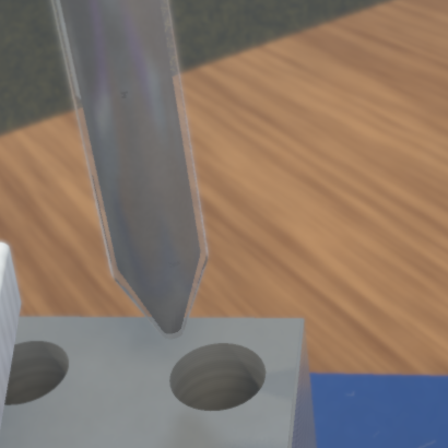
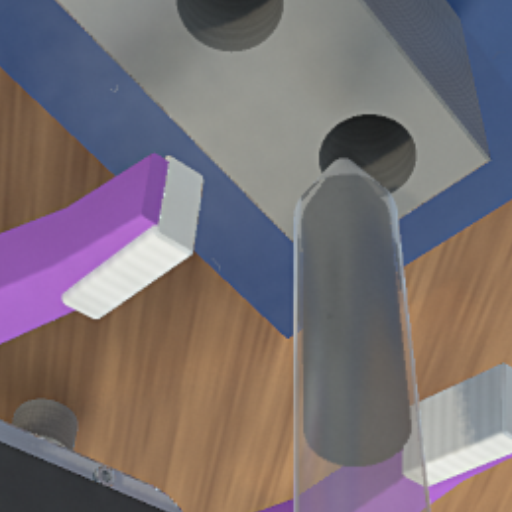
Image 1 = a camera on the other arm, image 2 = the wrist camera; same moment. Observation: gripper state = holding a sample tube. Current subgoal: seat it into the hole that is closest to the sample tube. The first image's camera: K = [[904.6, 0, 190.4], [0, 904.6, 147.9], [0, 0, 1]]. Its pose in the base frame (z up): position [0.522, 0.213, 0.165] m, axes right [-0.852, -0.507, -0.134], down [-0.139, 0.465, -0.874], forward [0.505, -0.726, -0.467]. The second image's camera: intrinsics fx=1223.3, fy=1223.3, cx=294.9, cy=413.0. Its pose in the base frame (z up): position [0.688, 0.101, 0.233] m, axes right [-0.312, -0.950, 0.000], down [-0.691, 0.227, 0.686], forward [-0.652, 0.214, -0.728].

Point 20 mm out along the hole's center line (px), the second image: [373, 231]
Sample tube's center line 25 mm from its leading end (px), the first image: [146, 193]
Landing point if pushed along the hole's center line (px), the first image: [181, 378]
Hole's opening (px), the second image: [367, 157]
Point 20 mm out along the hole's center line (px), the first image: [201, 274]
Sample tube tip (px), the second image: [343, 168]
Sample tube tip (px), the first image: [172, 331]
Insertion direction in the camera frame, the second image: [0.00, -0.69, 0.73]
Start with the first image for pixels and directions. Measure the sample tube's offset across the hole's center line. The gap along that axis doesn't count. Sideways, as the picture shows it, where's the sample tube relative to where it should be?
Too far left
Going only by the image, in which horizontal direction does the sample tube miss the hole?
Leftward
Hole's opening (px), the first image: [217, 375]
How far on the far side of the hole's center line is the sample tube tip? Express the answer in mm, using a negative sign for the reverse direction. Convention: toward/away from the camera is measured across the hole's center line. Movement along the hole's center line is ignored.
0.9
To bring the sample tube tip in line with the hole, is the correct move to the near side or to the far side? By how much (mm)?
0.9 mm to the near side
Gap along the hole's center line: 9.6 mm
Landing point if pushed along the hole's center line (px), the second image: [341, 135]
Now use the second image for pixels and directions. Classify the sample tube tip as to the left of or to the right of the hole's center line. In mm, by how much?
3.9 mm left
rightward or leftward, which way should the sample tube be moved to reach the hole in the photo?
rightward
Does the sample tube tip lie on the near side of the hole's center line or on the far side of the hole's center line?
Near side
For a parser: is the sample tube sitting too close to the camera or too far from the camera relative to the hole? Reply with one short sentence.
It is too close to the camera.
